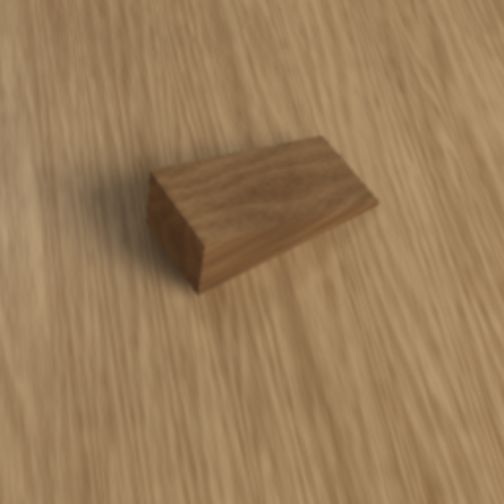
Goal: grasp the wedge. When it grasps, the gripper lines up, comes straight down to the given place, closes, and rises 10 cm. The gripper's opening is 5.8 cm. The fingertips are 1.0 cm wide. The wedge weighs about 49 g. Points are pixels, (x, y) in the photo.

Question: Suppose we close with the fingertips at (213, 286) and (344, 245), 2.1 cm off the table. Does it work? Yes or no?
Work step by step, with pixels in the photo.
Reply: Way in: clear.
Between the pads: nothing. They close 0.4 cm to the side of it.
Answer: No
